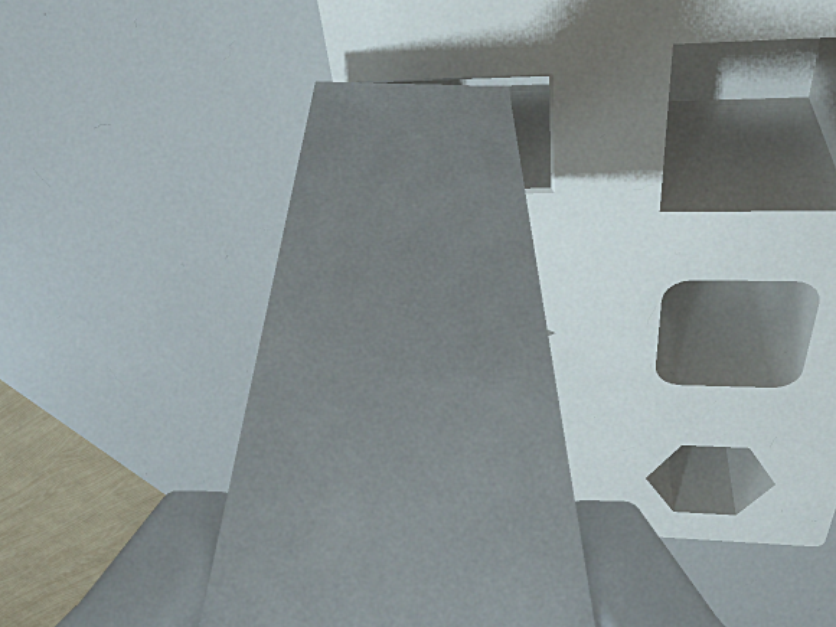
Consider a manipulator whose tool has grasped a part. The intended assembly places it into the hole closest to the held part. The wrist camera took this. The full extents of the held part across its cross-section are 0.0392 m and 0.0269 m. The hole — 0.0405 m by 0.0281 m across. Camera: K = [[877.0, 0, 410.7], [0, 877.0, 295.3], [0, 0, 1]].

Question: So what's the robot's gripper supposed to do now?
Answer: Swing the part's back end 8° left and 3° farther from the camera, pivoting on its leading end. Twist it 8° counterclockwise, as seen from its back end. Shift the part 10 mm right and 2 mm farther from the camera. Then push it straight in.
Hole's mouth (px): [458, 138]
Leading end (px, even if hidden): [410, 139]
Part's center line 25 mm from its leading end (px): [408, 204]
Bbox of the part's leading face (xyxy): [322, 84, 501, 189]
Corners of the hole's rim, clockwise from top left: [361, 84], [549, 77], [551, 190], [379, 192]
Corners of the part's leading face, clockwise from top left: [322, 84], [501, 89], [491, 189], [326, 185]
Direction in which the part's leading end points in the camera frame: [0.01, -0.64, 0.77]
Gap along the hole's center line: 9 mm
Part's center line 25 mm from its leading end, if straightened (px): [390, 206]
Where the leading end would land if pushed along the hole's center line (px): [416, 118]
